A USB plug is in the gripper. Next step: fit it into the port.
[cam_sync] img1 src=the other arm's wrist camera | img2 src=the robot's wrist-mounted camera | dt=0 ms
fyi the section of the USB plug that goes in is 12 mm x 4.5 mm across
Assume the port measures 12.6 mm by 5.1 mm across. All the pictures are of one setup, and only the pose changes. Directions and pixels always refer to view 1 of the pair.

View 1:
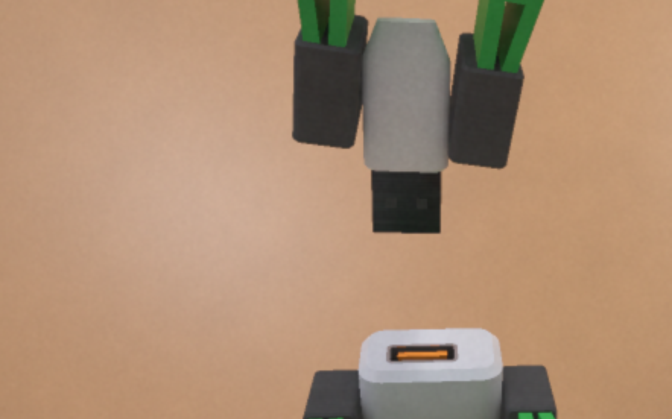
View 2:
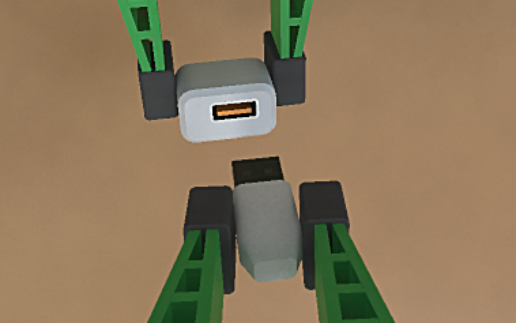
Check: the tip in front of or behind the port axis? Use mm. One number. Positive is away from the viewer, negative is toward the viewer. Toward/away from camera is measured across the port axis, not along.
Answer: 0.7
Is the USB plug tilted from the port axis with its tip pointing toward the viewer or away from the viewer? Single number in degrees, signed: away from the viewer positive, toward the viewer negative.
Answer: -4
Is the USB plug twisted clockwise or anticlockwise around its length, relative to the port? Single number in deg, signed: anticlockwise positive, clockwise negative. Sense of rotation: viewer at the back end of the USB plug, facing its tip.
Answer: 0

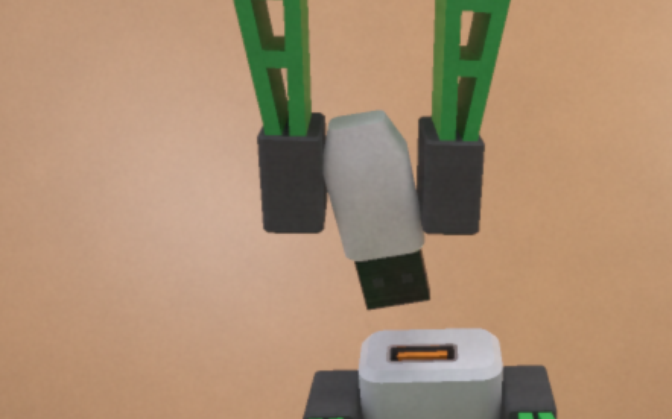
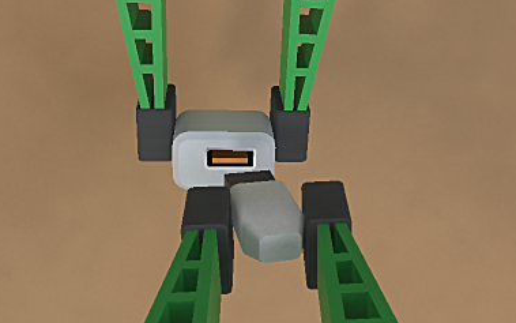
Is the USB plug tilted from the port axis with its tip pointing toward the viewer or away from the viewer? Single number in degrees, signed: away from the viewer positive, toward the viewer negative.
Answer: 3
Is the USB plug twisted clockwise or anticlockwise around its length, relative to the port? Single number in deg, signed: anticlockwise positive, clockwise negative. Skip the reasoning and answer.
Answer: 1

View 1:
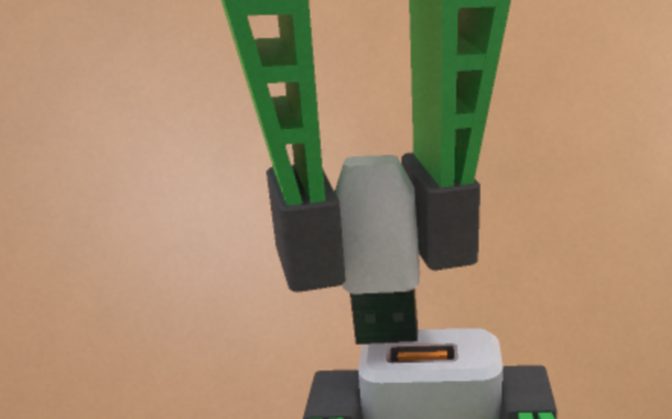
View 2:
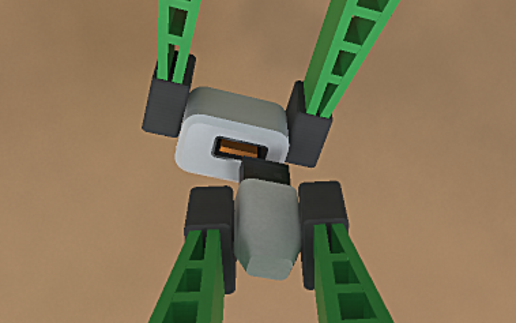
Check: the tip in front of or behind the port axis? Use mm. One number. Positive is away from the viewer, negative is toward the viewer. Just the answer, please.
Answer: 1.3
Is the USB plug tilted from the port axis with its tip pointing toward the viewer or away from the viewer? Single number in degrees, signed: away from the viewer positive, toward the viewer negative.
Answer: -5
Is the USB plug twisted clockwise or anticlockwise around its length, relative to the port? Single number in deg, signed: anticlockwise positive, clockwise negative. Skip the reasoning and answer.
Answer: 0

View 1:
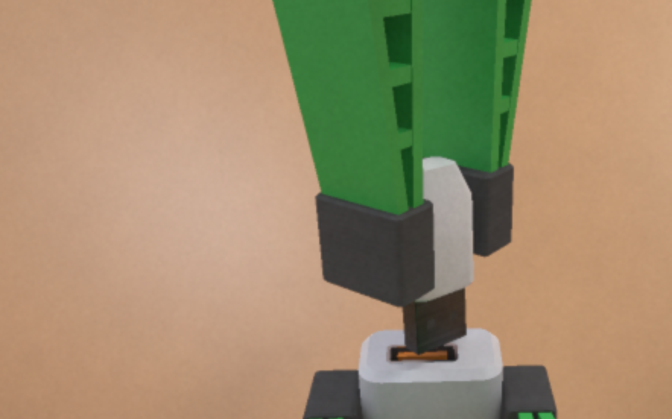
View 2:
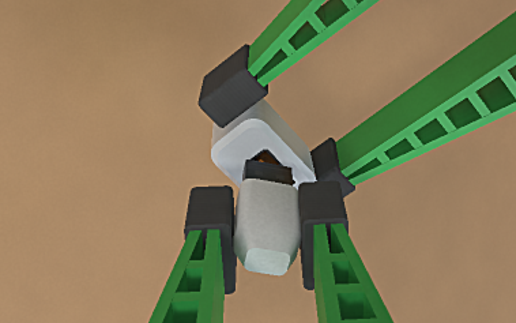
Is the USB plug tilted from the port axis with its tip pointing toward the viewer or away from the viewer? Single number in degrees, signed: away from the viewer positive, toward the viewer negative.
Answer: -5
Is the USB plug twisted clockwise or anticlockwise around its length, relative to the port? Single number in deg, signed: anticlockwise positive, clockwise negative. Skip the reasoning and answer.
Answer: 37

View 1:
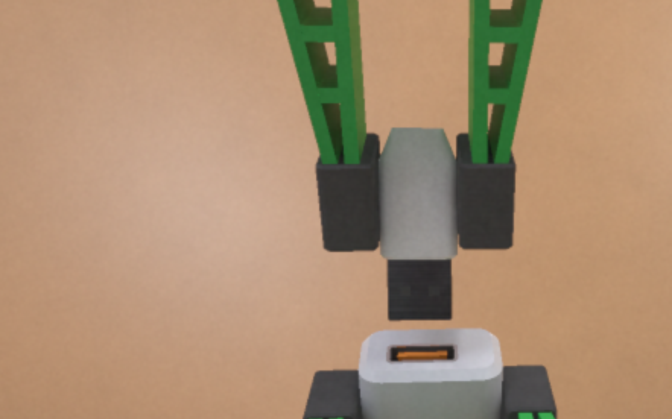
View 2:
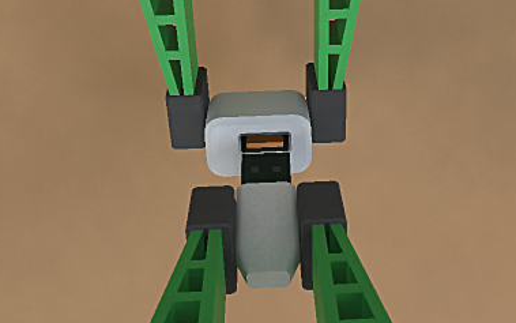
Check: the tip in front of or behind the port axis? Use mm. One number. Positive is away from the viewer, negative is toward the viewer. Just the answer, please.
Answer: 0.0
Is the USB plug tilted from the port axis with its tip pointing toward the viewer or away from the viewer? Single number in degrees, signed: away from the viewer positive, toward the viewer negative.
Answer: -18
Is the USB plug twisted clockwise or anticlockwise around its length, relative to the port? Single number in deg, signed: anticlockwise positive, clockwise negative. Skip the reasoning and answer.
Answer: 0
